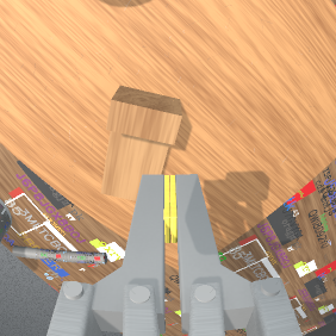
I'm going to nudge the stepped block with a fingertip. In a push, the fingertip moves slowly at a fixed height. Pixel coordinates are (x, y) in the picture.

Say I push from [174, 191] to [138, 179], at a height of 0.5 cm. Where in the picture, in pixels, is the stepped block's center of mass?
[140, 137]

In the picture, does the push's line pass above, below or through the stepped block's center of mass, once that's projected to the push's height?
Below it

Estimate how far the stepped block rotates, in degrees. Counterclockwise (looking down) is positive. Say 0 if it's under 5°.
-22
